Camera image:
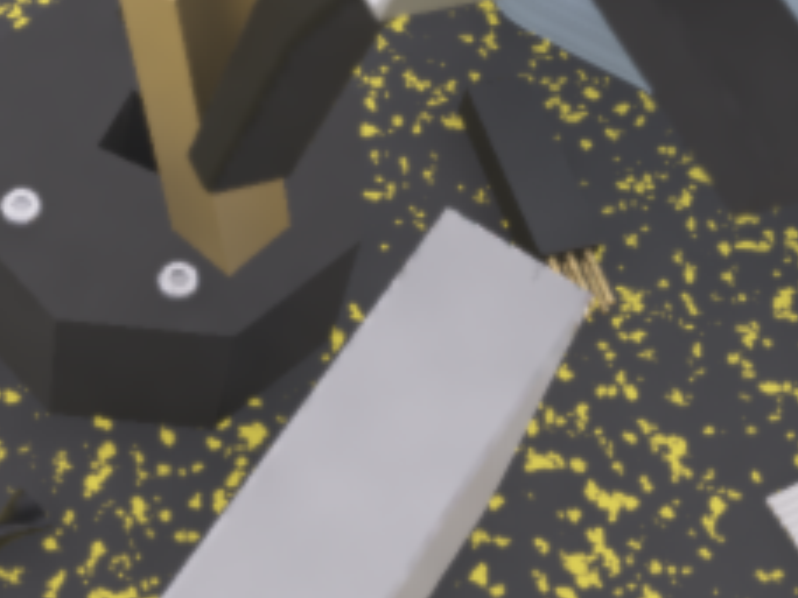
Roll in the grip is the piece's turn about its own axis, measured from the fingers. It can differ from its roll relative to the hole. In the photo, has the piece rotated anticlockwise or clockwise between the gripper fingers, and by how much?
It has rotated 20° anticlockwise between the fingers.

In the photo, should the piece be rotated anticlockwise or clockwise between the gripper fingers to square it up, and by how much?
It should be rotated 20° clockwise between the fingers.

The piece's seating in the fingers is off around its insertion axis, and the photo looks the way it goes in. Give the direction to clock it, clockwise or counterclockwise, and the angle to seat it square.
clockwise, 20°

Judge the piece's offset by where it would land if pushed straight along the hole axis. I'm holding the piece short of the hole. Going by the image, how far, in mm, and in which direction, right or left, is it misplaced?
10.9 mm, right

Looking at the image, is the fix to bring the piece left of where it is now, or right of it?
The fix is to bring it left.

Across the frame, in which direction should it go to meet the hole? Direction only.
left

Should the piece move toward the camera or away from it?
away

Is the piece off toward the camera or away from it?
toward

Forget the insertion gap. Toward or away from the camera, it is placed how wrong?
Too much toward the camera

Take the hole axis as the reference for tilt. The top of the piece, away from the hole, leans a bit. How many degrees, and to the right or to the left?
12° to the left

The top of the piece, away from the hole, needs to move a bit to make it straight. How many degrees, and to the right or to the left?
12° to the right

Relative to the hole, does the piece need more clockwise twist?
No.

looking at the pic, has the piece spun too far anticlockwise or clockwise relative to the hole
clockwise

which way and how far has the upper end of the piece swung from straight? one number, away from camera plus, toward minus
+3°

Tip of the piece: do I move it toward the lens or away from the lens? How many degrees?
Away from the lens, 3°
